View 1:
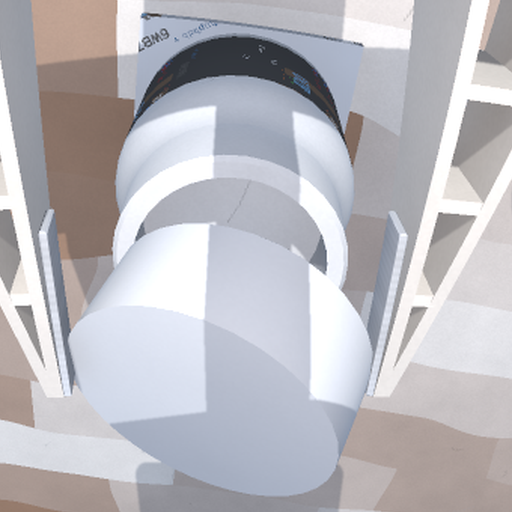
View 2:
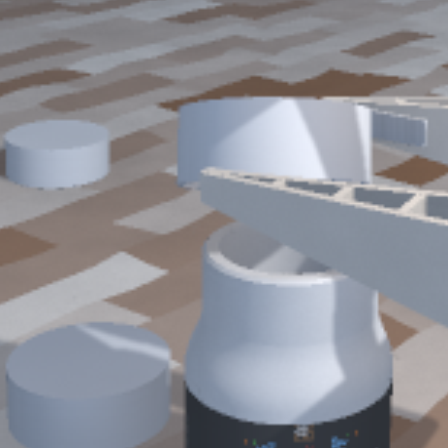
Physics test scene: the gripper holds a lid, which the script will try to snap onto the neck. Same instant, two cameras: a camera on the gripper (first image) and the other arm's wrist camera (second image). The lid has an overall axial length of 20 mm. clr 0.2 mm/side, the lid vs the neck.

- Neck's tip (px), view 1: (229, 264)
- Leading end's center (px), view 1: (240, 330)
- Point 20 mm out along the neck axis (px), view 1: (225, 322)
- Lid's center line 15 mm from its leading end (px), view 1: (208, 389)
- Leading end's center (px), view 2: (274, 186)
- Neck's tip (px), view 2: (291, 244)
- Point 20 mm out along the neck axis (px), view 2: (293, 175)
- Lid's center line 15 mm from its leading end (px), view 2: (275, 130)
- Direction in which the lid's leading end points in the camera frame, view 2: [0.00, 0.98, -0.17]
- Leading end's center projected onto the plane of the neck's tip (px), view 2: (273, 244)
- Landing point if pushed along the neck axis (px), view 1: (242, 281)
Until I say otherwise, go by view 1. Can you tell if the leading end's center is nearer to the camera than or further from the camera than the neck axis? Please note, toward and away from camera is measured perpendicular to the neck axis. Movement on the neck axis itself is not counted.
Further
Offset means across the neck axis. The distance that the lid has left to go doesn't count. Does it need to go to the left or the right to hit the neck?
left
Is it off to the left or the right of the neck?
right
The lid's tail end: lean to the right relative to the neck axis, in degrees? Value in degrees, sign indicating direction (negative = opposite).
-20
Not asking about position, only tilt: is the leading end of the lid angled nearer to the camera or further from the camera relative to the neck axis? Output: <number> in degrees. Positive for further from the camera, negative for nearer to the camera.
-14
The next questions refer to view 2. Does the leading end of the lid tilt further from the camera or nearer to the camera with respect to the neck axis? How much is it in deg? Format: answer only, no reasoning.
24° nearer
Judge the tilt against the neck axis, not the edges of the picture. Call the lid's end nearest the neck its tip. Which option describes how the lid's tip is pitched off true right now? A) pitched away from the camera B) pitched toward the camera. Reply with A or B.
B
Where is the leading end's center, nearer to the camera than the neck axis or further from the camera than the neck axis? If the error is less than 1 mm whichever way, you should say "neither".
neither
